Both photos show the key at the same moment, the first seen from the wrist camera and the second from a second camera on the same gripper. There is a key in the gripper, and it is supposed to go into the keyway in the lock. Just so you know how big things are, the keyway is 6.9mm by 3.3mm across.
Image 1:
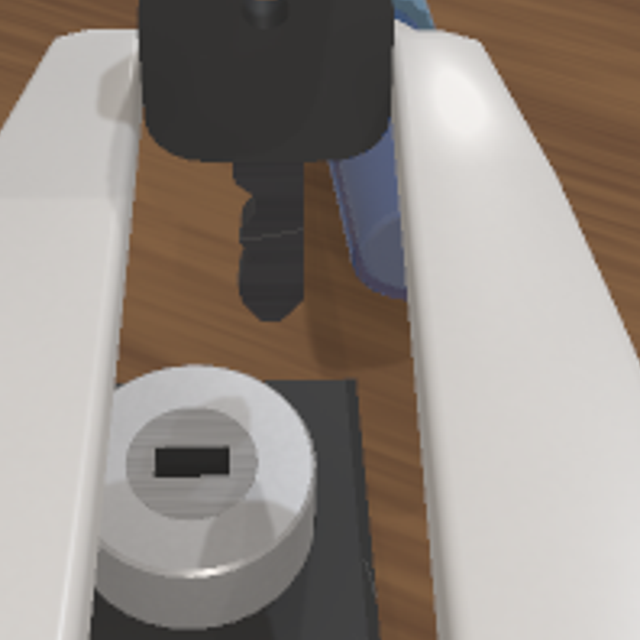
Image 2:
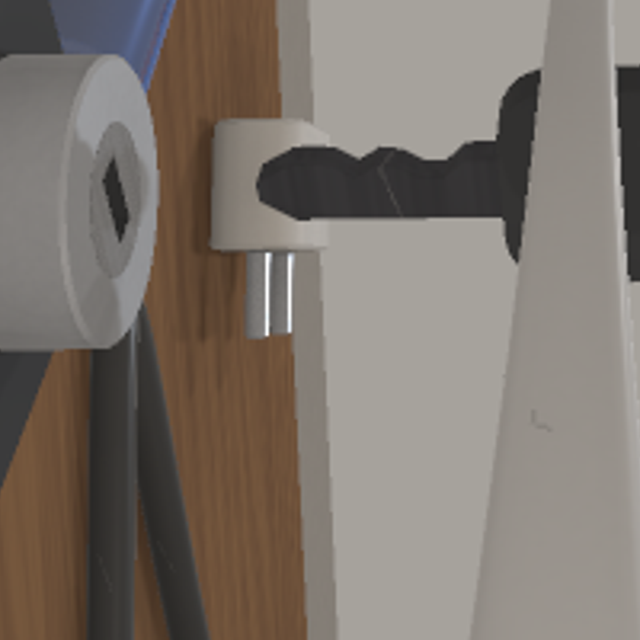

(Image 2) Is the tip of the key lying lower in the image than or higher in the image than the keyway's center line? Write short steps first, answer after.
Tip at (260, 182), keyway at (116, 199)
Gap along the axis ≈ 8.5 mm
Pushed straight in, it lands at (163, 183)
Its miss has a component of 15.6 px toward the top of the picture
Scale that way ≈ 12.12 px/mm
Offset = 15.6 / 12.12 = 1.3 mm
So: higher
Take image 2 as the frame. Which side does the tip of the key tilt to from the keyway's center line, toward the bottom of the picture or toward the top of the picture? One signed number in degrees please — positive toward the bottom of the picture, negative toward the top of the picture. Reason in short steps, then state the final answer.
Tip at (260, 182)
30 mm back along its center line: (605, 177)
If it were straight, that would be at (605, 178)
The difference has a component of 1.5 px toward the top of the picture
At about 11.67 px/mm, that's 1.5 / 11.67 = 0.1 mm
Its tail end leans asin(0.1 / 30) = 0° that way
So: 0
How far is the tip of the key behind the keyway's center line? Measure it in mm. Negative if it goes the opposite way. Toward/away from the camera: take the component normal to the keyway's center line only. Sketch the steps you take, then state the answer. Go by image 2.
Image 2: tip at (260, 182), keyway at (116, 199)
Image 1: tip at (270, 310), keyway at (191, 461)
Let g be the gap along the axis, d the offset away from image 2's camera, and s the offset downward in image 2
s ≈ -1.3 mm
In image 2 it looks 12.0 mm out along the axis: 0.95 g + 0.31 d = 12.0
In image 1 it looks 8.0 mm across the axis (right is positive): 0.69 d + 0.72 s = 8.0
Solving: g = 8.4 mm, d = 13.0 mm
So: 13.0
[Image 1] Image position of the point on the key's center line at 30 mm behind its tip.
(266, 69)
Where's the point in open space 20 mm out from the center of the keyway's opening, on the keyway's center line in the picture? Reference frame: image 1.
(186, 312)
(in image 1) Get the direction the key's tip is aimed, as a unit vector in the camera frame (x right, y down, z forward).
[0.01, 0.82, 0.57]
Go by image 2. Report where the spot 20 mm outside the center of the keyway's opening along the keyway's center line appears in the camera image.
(368, 197)
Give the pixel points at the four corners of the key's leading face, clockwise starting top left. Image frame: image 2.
(262, 164), (265, 180), (259, 201), (255, 184)
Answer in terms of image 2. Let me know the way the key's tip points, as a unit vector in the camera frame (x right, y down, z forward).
[-1.00, 0.02, 0.05]
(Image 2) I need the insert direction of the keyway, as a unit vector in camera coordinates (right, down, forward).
[-1.00, 0.01, 0.03]
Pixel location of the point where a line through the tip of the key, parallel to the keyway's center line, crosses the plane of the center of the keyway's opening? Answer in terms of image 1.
(270, 370)
